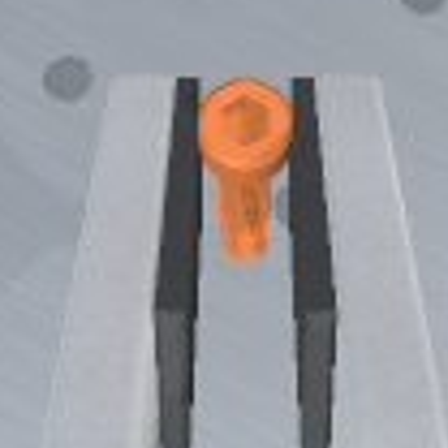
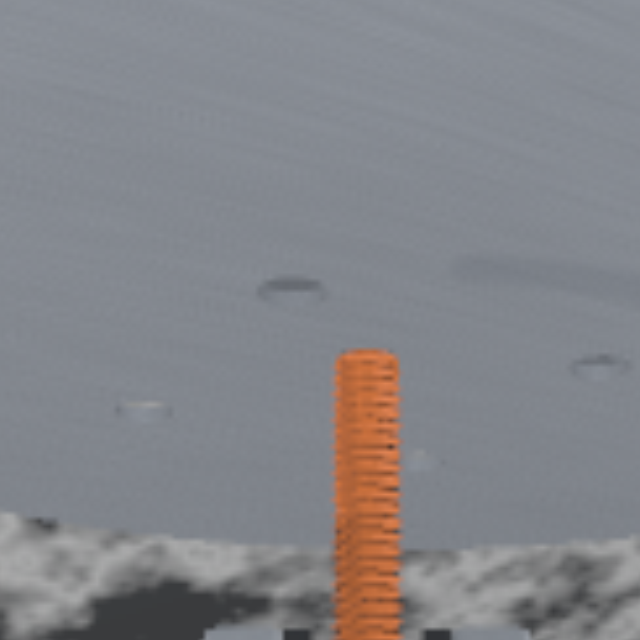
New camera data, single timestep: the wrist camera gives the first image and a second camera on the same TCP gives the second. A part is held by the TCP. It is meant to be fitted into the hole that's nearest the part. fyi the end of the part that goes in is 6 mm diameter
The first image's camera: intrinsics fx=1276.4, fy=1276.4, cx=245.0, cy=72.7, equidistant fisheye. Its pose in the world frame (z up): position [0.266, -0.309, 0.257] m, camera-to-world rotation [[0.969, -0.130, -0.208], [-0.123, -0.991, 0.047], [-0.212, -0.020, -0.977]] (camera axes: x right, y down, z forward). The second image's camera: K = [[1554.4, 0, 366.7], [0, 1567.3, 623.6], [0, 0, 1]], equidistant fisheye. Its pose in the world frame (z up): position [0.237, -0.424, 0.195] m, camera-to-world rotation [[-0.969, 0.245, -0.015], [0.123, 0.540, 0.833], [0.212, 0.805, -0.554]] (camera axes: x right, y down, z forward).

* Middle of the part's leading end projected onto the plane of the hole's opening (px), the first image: (245, 261)
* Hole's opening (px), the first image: (298, 206)
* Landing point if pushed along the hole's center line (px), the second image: (367, 257)
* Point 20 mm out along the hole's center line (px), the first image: (304, 158)
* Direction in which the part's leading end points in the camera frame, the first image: [0.00, 0.39, 0.92]
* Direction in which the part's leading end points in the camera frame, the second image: [0.00, -0.98, 0.22]
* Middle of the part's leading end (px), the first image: (245, 241)
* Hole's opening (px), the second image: (292, 292)
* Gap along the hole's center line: 10.2 mm
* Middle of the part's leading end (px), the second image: (367, 360)
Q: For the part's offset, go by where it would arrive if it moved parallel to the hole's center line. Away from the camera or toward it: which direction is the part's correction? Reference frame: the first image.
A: Away from the camera.
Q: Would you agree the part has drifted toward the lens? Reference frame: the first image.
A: Yes
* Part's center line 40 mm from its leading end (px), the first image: (245, 130)
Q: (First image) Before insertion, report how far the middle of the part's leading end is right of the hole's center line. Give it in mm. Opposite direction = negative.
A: -6.6
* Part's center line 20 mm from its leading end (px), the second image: (367, 579)
